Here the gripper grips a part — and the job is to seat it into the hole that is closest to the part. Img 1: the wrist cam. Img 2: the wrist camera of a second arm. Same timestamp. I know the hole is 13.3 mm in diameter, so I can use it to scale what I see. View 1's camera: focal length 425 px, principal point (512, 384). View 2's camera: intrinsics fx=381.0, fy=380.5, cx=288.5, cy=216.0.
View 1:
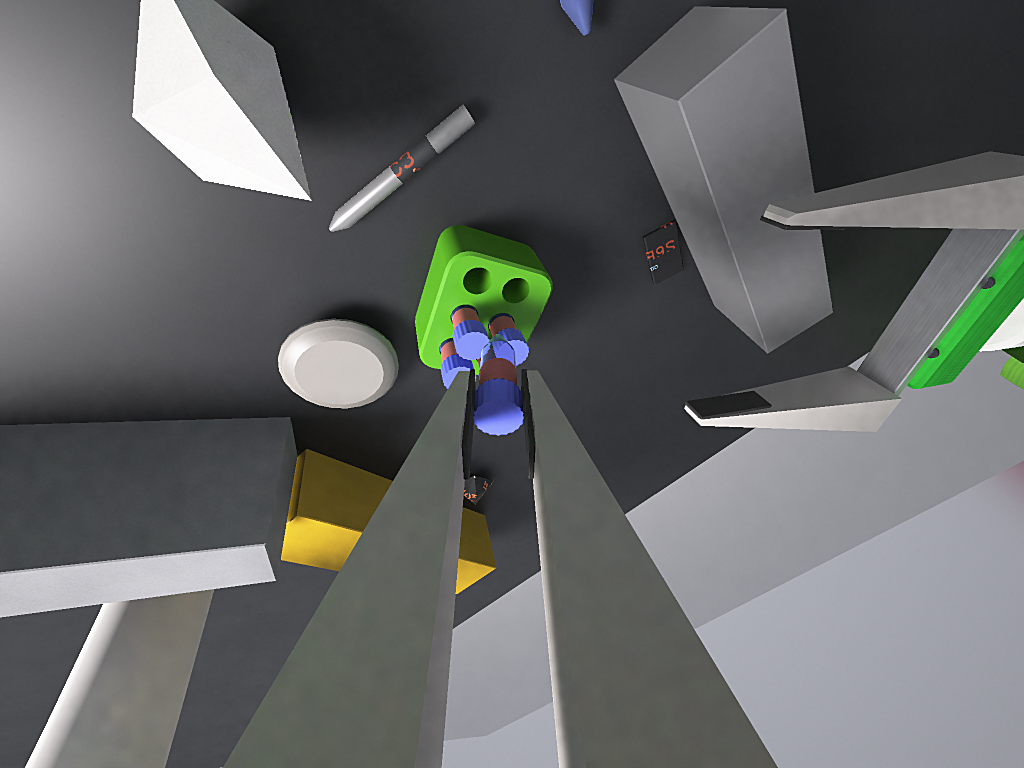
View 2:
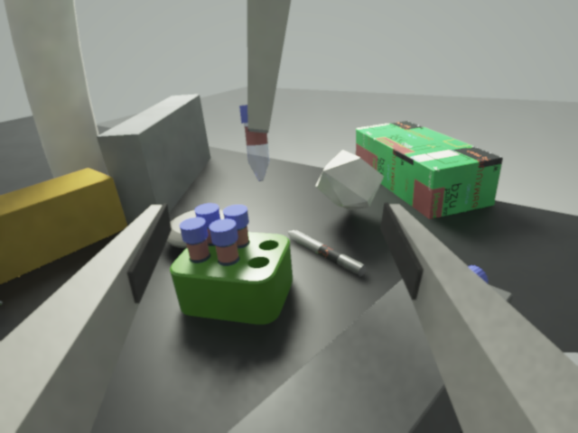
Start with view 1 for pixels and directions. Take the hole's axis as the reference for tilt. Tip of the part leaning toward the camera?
No
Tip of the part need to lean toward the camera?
Yes
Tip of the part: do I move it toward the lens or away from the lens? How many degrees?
Toward the lens, 5°
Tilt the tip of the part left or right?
Left
